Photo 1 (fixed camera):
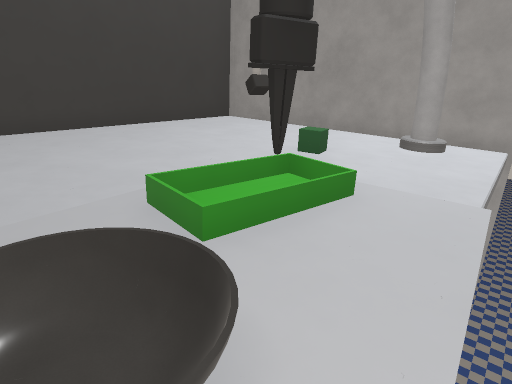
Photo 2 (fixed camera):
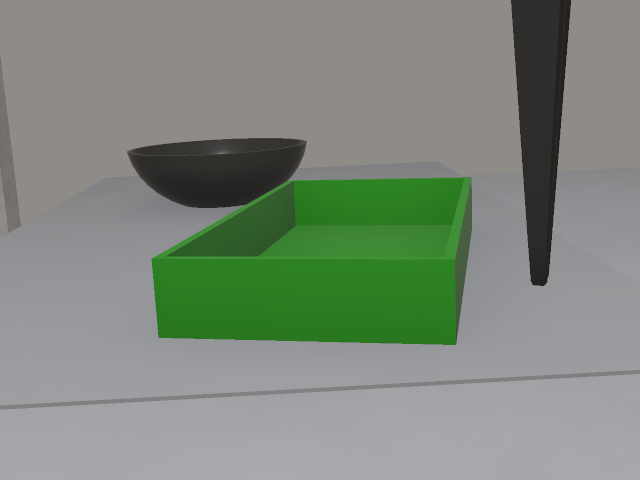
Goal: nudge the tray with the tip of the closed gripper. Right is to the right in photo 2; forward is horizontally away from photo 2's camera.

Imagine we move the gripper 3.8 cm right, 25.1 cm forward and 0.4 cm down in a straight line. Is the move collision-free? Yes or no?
Yes
